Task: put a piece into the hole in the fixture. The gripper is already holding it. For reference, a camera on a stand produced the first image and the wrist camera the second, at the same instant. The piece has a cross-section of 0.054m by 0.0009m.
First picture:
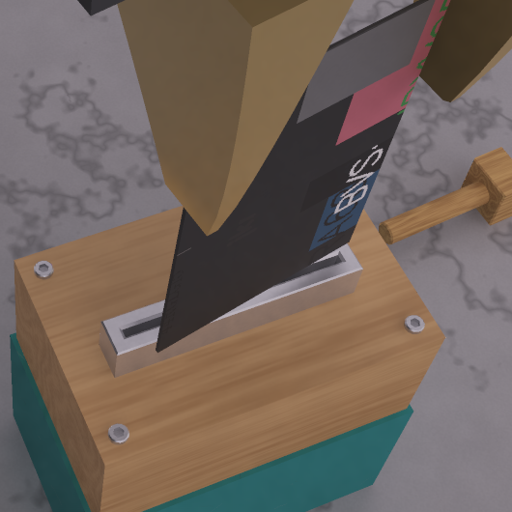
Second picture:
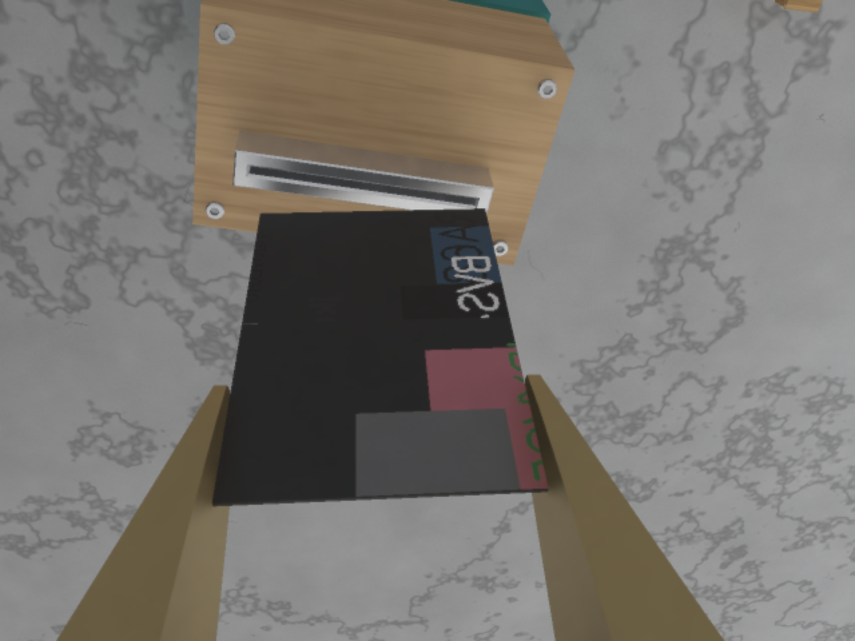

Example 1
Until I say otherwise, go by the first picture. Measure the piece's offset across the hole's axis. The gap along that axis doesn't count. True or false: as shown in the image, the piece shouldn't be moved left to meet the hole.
False
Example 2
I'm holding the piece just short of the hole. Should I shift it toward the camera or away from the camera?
I should shift it away from the camera.
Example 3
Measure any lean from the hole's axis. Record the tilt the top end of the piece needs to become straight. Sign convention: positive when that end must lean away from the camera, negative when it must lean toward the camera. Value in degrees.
2°
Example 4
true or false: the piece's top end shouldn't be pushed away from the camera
false
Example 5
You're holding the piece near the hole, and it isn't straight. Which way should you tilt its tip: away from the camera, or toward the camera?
toward
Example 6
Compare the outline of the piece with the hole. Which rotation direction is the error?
Counterclockwise
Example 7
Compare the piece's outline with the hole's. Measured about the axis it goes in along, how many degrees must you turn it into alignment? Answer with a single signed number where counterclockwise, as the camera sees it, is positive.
-11 degrees
